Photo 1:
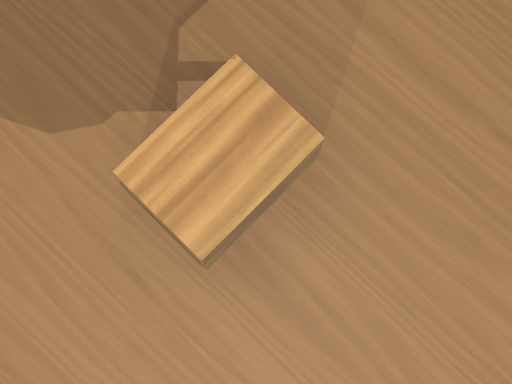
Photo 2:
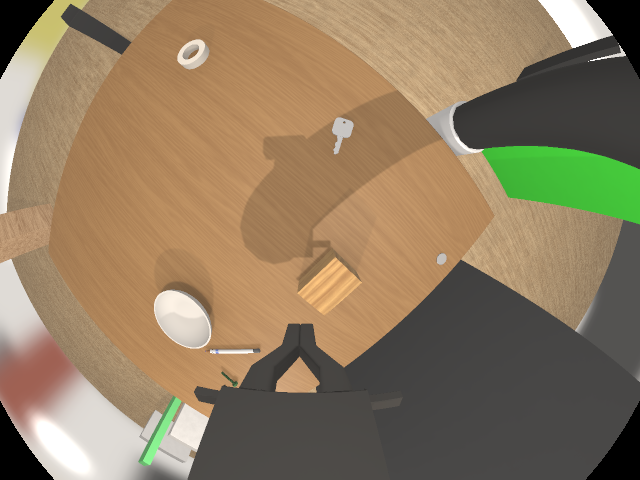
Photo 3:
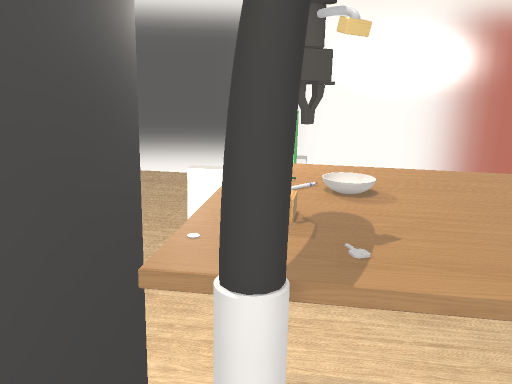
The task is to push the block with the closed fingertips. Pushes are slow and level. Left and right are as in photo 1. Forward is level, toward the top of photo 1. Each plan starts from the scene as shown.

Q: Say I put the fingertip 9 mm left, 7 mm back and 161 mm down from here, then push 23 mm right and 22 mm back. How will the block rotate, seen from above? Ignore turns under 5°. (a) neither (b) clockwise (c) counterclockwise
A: c

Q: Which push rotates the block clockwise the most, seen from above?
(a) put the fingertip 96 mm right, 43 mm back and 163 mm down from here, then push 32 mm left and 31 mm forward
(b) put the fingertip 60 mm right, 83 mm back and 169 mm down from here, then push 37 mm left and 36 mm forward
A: (b)

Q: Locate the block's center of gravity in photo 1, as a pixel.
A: [221, 165]

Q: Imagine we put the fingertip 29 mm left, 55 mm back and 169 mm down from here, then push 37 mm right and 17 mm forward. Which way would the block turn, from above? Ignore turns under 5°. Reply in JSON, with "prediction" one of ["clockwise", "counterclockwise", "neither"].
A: {"prediction": "neither"}

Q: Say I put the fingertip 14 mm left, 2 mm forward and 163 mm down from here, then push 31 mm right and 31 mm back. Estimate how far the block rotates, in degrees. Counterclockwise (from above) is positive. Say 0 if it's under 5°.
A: 17

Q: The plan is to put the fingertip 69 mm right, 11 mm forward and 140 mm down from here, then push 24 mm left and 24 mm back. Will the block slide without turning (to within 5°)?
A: Yes.

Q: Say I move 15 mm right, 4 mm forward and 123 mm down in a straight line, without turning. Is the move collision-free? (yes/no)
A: yes

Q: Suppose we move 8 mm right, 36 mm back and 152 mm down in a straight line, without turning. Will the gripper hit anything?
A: Yes.

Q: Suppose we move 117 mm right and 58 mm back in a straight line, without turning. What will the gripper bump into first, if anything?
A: Nothing

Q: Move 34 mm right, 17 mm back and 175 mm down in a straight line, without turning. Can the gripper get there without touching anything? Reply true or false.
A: false

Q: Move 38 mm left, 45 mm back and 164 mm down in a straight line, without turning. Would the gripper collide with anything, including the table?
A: No.
